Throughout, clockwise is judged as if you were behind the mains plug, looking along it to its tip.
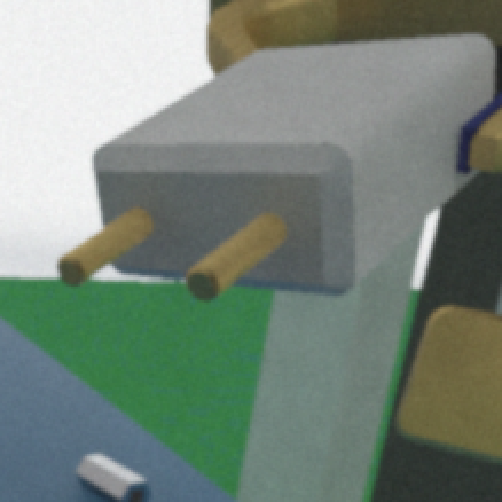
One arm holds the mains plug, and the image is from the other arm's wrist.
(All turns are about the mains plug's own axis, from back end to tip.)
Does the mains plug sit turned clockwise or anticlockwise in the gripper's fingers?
clockwise
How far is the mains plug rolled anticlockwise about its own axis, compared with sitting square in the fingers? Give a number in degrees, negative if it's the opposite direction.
-5
